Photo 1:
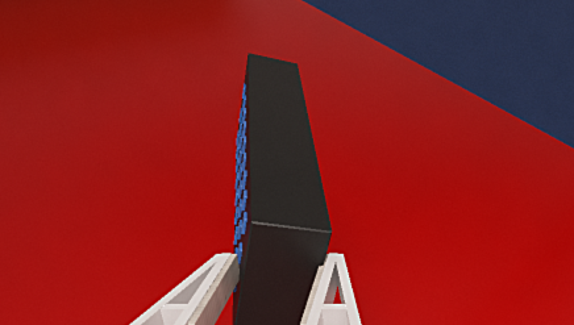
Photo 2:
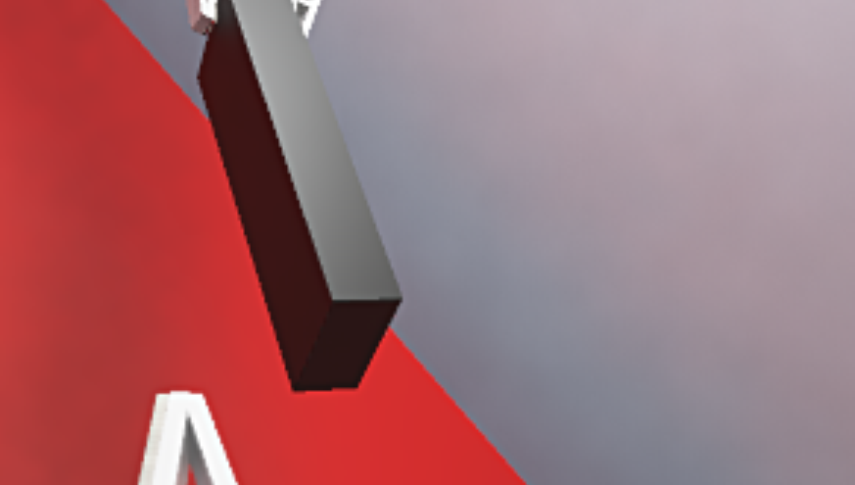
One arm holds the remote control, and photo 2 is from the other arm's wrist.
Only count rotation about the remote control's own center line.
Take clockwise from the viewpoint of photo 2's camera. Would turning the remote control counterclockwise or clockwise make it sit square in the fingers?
Clockwise

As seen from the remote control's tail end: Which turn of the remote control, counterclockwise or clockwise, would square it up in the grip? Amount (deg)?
17.2 degrees counterclockwise

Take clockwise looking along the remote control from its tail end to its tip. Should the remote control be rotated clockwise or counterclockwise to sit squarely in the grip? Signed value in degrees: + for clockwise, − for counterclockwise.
-17.2
